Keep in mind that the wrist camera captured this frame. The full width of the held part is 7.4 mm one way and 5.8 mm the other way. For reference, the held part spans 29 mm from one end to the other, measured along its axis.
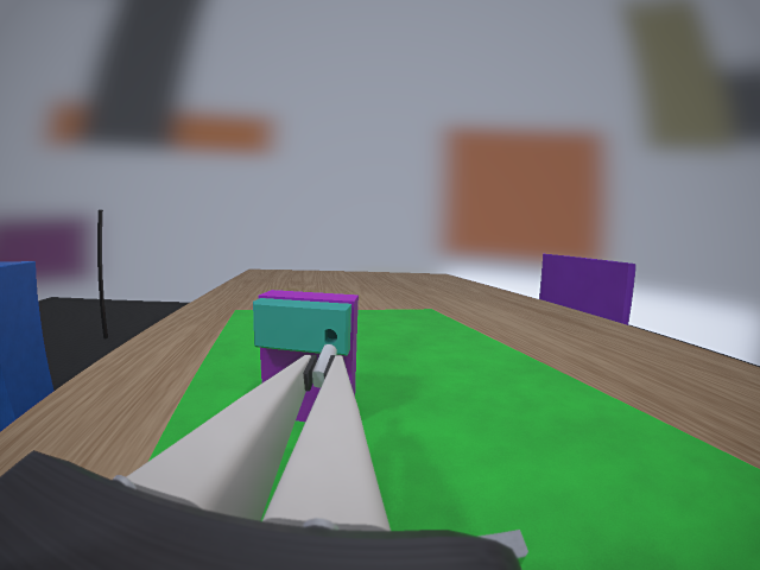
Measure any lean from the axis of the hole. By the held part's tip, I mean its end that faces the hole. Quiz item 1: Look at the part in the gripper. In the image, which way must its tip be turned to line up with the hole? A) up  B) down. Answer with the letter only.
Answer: B

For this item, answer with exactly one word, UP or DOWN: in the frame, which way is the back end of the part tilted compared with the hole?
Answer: DOWN

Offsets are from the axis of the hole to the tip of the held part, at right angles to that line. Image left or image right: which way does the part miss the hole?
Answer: Image right

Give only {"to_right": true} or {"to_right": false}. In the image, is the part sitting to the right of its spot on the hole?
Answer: {"to_right": true}

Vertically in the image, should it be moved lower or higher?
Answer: Higher

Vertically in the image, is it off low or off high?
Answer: Low

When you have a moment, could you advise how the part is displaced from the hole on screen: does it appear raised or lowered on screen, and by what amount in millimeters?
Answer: Lowered, 2 mm
